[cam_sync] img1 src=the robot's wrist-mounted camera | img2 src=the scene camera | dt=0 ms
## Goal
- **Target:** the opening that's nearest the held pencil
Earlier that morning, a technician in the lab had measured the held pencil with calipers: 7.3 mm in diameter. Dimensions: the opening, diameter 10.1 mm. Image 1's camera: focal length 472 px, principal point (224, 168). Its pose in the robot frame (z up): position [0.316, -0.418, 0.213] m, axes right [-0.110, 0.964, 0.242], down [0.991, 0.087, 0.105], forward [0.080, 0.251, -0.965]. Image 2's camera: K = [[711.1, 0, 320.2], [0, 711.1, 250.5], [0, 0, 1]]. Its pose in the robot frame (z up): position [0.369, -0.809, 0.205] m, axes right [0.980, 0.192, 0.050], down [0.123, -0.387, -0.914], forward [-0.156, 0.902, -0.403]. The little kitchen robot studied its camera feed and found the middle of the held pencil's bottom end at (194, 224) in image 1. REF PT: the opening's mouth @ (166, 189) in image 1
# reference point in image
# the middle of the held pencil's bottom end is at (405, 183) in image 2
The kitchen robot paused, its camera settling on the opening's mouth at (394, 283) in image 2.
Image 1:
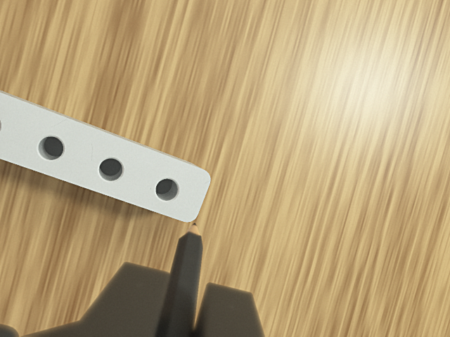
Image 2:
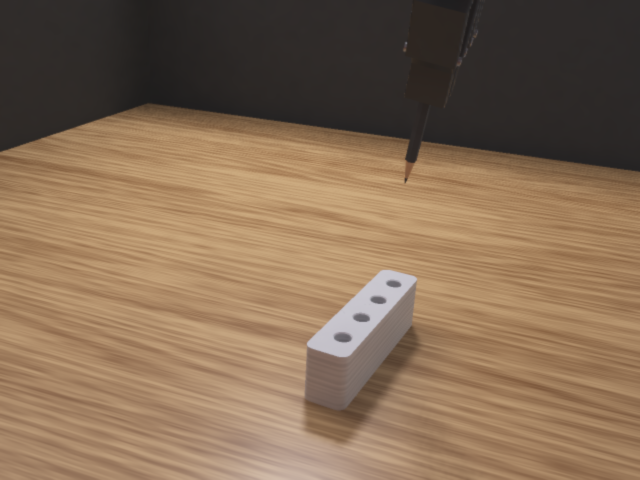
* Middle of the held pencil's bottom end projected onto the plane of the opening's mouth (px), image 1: (167, 190)
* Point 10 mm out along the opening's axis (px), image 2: (395, 269)

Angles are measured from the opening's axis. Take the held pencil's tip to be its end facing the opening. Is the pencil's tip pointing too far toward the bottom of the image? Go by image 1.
No

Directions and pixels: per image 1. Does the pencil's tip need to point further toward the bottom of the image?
Yes
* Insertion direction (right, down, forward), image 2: [-0.05, 0.91, 0.40]
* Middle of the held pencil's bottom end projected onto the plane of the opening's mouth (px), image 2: (394, 283)
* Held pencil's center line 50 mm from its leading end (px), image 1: (180, 302)
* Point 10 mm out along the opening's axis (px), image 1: (169, 193)

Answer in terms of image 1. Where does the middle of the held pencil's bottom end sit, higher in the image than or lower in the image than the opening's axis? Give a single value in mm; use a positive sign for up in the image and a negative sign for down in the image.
-0.5

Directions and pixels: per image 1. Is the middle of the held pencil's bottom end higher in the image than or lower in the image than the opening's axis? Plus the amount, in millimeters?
Lower, 0.5 mm
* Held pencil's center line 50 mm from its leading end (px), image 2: (423, 109)
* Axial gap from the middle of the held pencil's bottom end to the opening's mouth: 69.0 mm

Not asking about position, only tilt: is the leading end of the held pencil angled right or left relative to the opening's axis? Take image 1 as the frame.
Right

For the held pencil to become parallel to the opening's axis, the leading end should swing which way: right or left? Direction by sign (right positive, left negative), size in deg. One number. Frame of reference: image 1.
-14

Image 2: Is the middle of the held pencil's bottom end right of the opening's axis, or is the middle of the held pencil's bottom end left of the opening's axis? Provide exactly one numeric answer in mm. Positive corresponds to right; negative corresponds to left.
0.4
